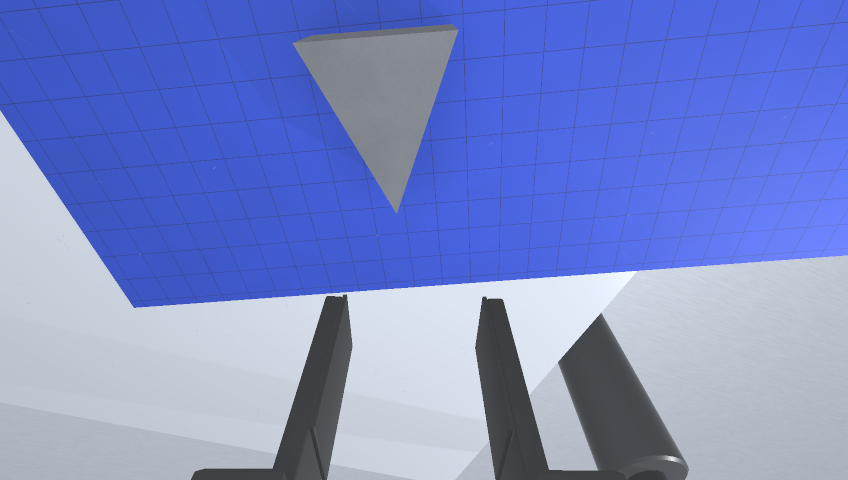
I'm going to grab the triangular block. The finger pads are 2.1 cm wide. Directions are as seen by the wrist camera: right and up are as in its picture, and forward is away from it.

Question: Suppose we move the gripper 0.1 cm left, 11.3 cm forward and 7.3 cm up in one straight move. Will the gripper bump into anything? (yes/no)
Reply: yes

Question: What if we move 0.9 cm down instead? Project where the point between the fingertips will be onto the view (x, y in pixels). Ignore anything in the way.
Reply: (414, 352)

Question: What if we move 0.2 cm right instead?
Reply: (420, 322)
